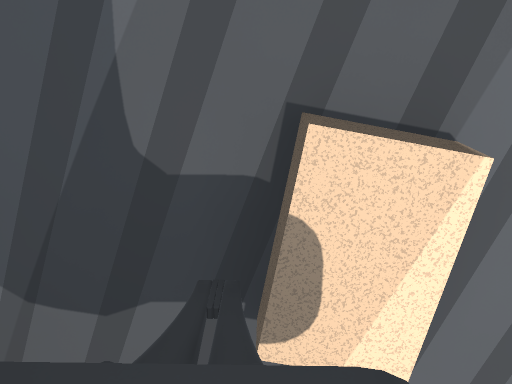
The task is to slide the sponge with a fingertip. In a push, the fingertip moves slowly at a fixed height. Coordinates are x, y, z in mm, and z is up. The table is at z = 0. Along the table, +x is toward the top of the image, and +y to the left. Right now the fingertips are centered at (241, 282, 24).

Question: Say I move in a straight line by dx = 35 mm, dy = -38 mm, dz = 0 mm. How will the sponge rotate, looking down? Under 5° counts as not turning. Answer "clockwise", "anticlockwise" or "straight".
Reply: clockwise

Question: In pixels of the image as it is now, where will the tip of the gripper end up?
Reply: (316, 204)

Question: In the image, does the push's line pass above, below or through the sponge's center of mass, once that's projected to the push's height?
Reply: Above it
